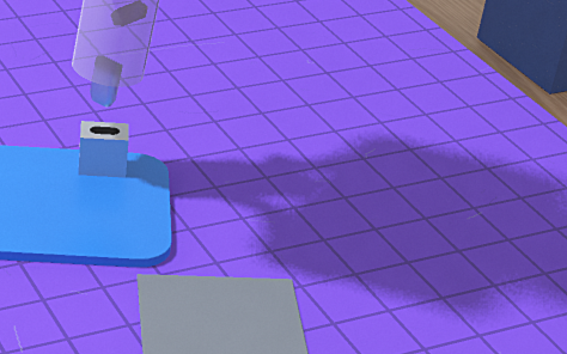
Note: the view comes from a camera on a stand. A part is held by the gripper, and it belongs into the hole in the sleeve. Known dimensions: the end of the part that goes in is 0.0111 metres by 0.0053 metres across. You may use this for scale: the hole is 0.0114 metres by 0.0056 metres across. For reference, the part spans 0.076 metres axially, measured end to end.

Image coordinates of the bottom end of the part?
(101, 102)

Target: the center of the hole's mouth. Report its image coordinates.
(104, 130)

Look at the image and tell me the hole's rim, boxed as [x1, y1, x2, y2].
[89, 126, 119, 134]

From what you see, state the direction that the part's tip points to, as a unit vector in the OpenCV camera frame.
[-0.17, 0.81, 0.56]

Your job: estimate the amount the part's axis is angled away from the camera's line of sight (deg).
63°

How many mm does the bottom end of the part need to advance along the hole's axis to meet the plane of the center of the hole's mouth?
12.2 mm

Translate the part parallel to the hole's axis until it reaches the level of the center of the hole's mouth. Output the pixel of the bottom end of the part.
(99, 130)

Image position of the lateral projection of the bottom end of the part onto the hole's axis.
(106, 102)

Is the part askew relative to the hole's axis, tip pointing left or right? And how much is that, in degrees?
Left, 6°

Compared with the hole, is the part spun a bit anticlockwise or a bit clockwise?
clockwise

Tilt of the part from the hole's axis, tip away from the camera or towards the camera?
Towards

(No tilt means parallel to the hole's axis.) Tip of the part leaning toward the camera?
Yes

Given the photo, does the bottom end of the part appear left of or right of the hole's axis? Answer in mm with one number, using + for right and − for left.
-2.0

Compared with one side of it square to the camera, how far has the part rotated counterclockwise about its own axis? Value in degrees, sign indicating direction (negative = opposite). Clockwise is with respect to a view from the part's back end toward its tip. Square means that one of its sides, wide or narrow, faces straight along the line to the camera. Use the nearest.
-33

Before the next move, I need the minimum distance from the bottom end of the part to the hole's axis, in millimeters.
2.0 mm
